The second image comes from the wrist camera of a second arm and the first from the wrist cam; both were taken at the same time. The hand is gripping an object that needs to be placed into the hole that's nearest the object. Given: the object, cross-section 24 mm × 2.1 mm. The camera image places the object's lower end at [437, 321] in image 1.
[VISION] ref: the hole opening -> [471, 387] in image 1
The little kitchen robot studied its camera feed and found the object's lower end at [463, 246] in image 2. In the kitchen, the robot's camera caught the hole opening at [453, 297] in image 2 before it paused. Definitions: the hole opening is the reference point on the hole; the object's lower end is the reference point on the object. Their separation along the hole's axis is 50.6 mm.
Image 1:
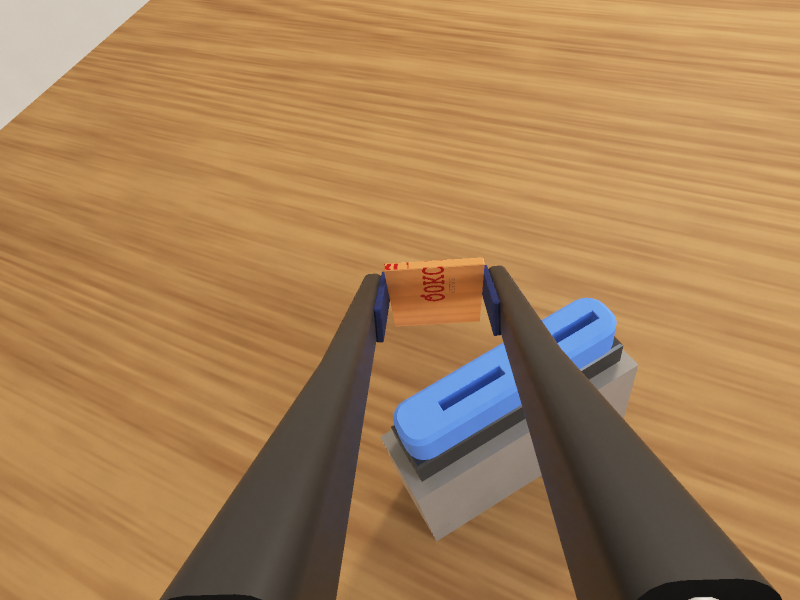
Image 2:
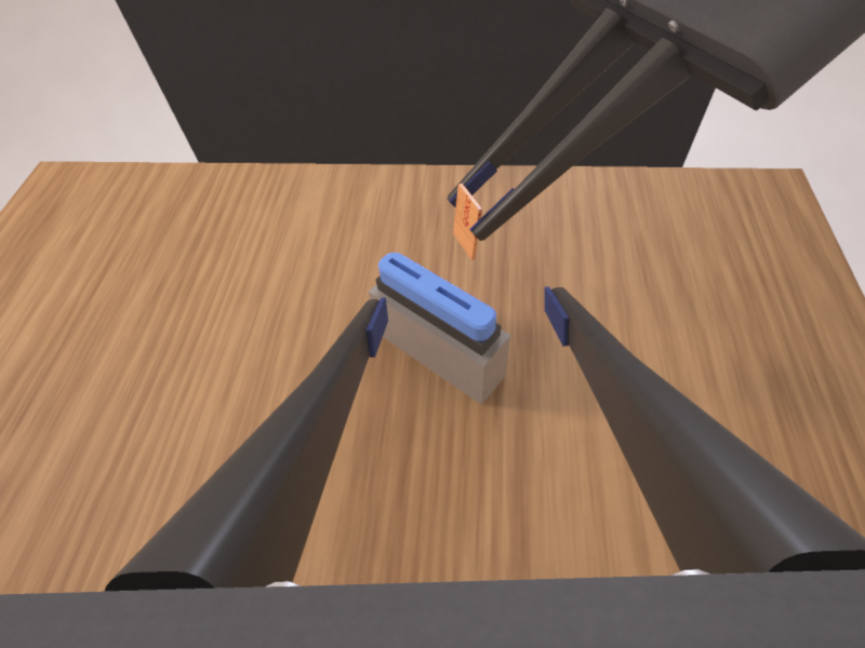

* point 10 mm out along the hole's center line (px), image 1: [469, 374]
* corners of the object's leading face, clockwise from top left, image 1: [395, 320], [479, 315], [479, 321], [395, 326]
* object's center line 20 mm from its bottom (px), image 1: [435, 287]
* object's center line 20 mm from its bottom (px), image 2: [467, 216]
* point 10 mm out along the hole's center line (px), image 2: [453, 287]
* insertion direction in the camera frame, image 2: [0.05, 0.57, 0.82]
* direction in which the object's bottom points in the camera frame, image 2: [-0.06, 0.68, 0.73]
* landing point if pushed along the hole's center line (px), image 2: [464, 302]
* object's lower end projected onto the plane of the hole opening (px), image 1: [455, 400]

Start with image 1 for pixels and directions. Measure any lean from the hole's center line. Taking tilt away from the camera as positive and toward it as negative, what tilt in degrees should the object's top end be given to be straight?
+9°

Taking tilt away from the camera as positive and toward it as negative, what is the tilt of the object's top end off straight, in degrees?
-9°

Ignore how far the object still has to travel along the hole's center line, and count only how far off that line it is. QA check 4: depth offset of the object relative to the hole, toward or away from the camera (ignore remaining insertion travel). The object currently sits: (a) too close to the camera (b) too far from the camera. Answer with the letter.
a

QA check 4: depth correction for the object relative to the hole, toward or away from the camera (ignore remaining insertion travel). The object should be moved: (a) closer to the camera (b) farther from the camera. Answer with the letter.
b

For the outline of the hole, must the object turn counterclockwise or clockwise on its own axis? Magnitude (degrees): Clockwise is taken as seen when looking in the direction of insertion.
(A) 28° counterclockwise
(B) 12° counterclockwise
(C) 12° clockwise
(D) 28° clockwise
A

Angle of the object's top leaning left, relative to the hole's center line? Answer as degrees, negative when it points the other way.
-4

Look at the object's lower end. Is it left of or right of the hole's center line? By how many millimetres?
6.4 mm left

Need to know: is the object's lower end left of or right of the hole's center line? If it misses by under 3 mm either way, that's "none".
left

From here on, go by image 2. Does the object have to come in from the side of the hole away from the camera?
No

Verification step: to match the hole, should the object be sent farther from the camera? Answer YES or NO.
YES
